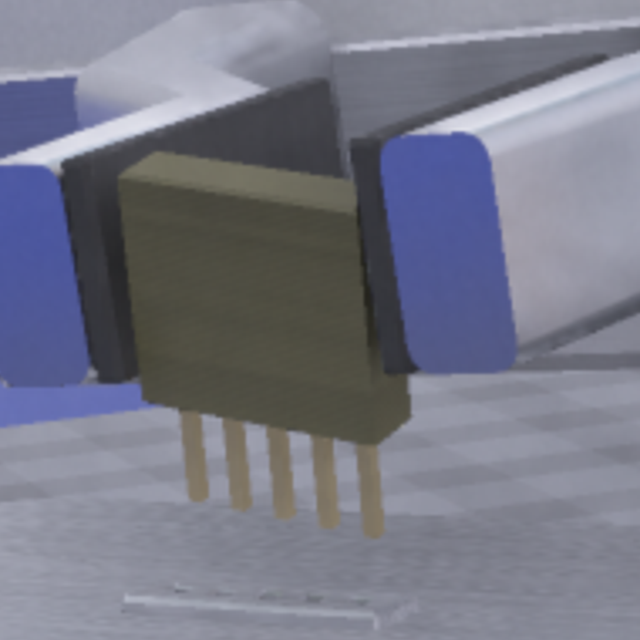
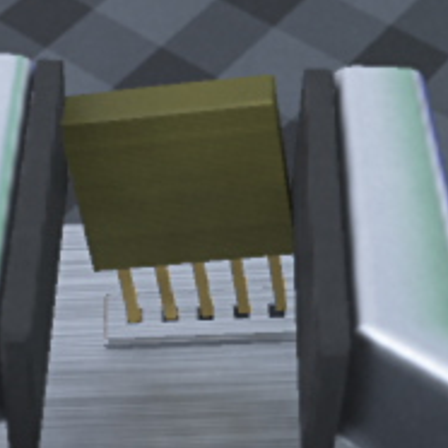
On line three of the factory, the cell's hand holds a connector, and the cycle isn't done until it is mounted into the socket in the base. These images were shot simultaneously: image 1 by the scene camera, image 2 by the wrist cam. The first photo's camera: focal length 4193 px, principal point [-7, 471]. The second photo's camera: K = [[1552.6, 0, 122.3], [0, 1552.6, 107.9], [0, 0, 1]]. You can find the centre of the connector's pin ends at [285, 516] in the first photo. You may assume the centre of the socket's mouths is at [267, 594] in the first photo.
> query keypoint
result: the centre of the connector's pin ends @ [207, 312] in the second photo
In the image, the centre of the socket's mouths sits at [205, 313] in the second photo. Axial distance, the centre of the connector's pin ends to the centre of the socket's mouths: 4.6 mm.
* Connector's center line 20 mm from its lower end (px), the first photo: [259, 243]
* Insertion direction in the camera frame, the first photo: [0.08, 0.98, 0.19]
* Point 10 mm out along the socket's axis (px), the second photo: [202, 249]
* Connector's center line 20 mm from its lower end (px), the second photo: [174, 140]
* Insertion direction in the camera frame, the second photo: [0.07, 0.69, 0.72]
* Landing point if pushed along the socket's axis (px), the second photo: [208, 340]
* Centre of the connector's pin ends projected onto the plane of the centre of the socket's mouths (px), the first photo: [290, 583]

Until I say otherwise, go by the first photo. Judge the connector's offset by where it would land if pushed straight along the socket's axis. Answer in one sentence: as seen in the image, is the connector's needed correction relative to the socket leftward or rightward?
Its needed correction is leftward.

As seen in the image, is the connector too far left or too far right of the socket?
Too far right

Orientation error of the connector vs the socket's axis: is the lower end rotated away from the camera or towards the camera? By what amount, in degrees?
Away, 15°

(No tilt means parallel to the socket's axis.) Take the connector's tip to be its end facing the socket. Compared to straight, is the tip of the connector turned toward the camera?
No

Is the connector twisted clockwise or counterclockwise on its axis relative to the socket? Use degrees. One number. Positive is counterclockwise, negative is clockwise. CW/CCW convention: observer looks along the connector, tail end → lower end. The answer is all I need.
-3

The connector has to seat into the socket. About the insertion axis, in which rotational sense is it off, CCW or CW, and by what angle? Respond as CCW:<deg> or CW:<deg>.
CW:3

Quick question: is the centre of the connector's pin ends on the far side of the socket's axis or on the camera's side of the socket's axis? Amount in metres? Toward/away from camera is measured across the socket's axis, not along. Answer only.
Far side, 0.0029 m

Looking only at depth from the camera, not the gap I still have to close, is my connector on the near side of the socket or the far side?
It's on the far side.

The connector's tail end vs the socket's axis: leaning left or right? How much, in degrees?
Left, 1°
